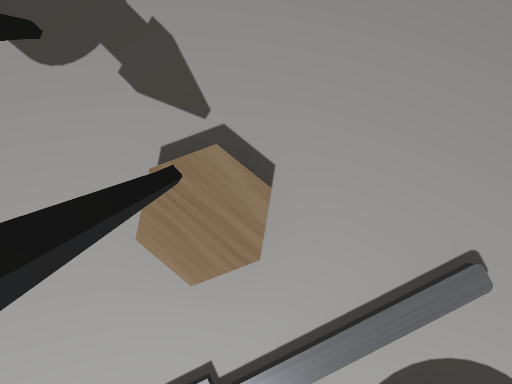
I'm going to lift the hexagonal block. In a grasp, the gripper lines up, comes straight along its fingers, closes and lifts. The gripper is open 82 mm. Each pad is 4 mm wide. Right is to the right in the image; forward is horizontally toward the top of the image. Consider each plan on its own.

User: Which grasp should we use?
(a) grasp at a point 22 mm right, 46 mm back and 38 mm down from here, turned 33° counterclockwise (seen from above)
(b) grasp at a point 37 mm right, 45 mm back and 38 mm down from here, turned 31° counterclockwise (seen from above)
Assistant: (b)

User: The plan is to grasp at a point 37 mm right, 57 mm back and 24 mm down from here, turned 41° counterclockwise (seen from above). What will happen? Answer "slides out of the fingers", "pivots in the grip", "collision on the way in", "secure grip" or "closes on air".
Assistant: closes on air

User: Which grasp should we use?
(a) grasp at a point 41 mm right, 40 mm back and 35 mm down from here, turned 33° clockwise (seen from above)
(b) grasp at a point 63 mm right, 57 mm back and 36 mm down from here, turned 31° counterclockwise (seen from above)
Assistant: (a)

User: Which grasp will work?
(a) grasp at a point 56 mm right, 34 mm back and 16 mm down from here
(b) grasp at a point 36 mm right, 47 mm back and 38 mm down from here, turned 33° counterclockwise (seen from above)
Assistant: (b)

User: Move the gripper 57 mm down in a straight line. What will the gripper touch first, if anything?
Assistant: The hexagonal block

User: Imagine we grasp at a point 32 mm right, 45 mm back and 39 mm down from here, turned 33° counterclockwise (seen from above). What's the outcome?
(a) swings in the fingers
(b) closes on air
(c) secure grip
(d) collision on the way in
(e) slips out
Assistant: c

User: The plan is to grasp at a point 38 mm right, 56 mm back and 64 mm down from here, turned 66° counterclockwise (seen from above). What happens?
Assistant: A finger hits the table on the way in.
